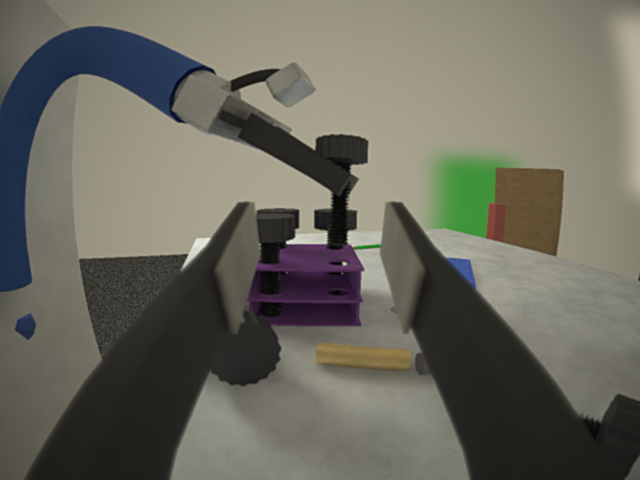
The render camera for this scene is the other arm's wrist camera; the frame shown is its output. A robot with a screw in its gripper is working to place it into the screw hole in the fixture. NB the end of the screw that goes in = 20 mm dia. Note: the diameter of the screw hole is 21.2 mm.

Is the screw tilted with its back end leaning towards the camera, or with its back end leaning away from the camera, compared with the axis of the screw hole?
away

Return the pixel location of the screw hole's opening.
[339, 262]

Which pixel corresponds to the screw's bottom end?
[337, 244]

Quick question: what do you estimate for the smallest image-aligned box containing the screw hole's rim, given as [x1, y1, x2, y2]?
[327, 259, 350, 265]

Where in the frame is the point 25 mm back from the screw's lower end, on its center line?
[338, 216]

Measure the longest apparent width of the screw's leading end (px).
20

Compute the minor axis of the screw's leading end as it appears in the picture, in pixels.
3

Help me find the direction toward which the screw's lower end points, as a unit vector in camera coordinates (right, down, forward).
[-0.04, 0.99, 0.11]

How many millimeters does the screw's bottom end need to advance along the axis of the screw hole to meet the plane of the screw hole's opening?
17.3 mm

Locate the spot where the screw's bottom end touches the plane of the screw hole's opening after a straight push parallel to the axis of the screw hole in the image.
[337, 262]

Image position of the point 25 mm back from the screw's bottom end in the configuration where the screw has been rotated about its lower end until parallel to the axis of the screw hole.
[338, 216]
